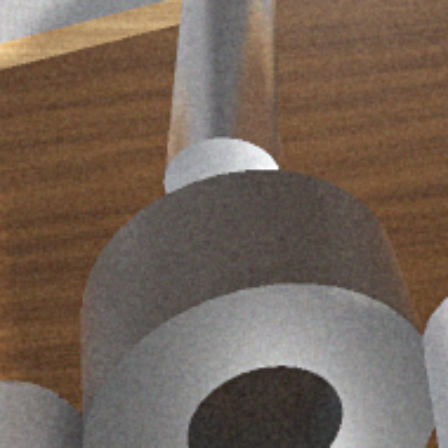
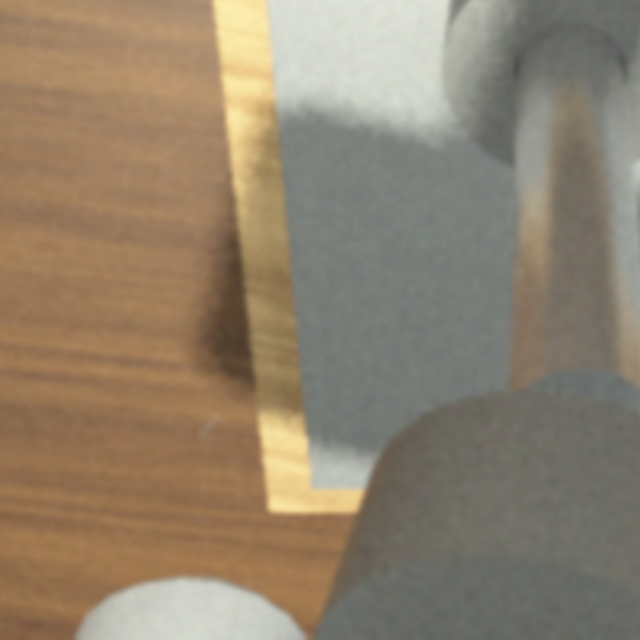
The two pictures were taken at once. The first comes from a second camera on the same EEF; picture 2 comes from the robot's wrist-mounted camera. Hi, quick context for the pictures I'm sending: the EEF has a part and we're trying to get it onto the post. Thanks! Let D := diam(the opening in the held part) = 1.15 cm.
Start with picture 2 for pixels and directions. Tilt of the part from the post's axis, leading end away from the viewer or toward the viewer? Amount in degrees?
Toward, 1°
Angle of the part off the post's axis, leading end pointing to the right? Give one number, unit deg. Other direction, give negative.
10
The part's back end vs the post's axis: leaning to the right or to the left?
Left
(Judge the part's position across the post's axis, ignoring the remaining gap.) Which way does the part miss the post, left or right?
left
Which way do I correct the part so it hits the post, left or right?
right
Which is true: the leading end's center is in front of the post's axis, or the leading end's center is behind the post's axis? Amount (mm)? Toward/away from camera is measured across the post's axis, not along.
In front, 1.6 mm
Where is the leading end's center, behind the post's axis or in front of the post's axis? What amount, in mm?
In front, 1.6 mm
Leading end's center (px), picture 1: [241, 297]
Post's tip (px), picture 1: [222, 183]
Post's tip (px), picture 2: [582, 427]
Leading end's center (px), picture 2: [564, 544]
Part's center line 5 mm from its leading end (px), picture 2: [550, 615]
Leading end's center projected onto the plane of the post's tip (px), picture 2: [561, 410]
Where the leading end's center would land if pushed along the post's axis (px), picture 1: [243, 192]
